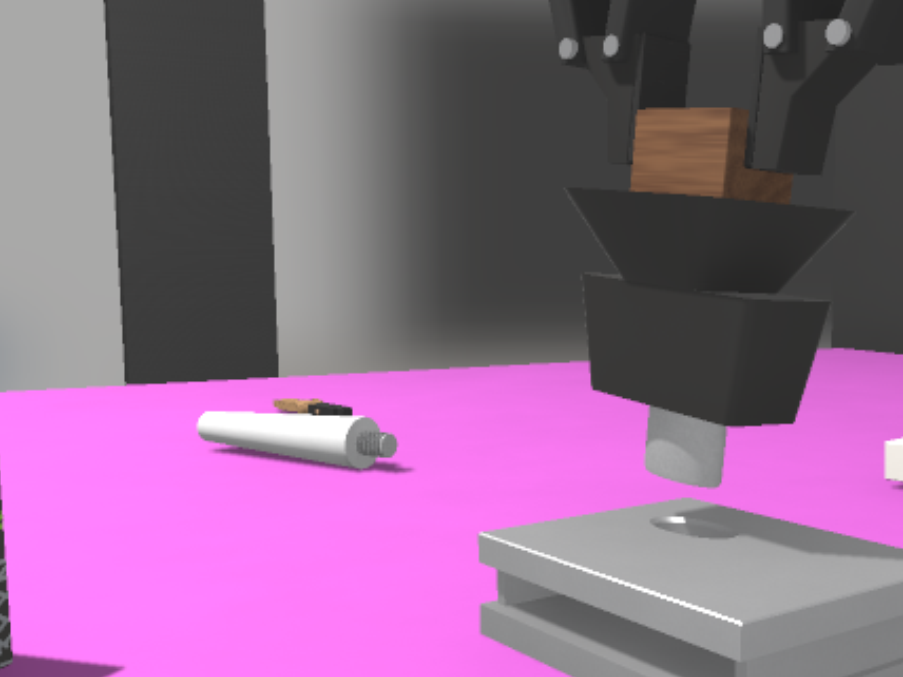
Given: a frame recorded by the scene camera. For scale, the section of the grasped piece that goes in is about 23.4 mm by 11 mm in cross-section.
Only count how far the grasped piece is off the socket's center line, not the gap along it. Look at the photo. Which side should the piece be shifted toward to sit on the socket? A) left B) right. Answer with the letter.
B

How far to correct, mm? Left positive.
-2.5 mm

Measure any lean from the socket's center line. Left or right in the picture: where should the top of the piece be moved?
Left
